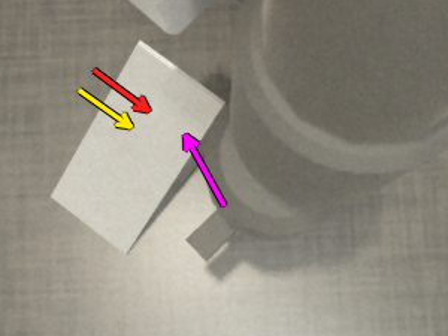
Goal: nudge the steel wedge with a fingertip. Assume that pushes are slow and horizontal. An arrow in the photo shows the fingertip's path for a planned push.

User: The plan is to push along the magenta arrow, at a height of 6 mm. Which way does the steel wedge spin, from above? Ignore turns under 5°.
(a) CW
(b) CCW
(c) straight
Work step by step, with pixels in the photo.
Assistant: The push goes from (223, 204) to (185, 136).
In the photo, it goes mostly up.
The center of mass is at (150, 137). Projected to the push's height, it's at (152, 141).
The push's line passes right of the center of mass.
Pushing up, right of the center of mass, turns it counterclockwise.
Answer: b
